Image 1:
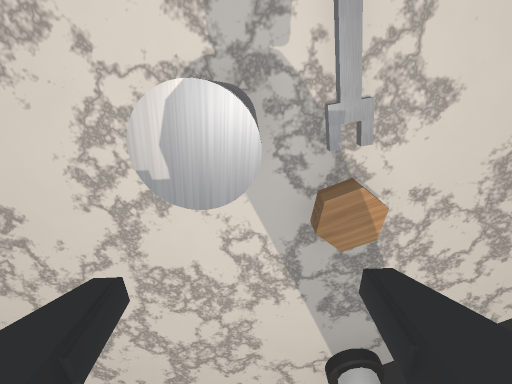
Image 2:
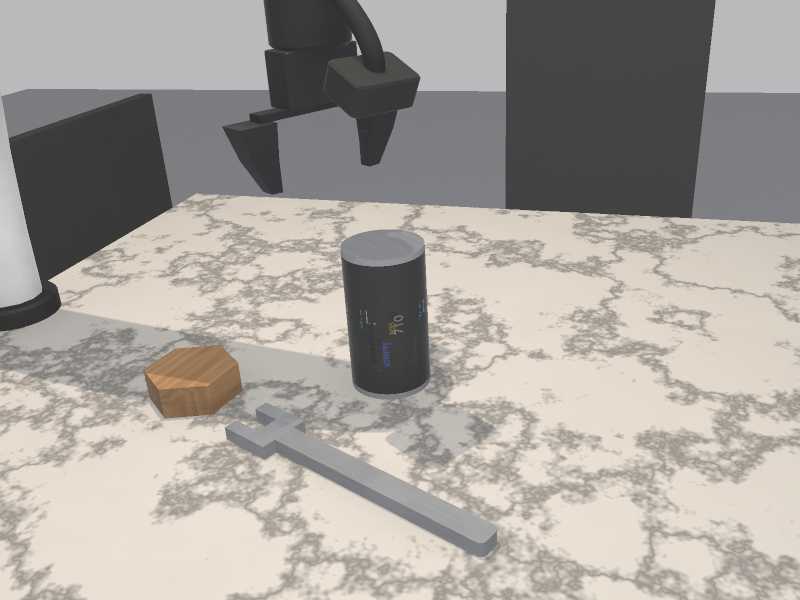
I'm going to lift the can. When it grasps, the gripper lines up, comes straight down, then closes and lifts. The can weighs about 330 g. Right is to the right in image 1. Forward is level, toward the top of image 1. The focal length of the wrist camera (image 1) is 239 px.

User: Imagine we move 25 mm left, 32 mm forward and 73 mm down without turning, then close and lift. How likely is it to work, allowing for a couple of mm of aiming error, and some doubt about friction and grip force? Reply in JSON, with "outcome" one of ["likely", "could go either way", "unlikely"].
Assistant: {"outcome": "likely"}
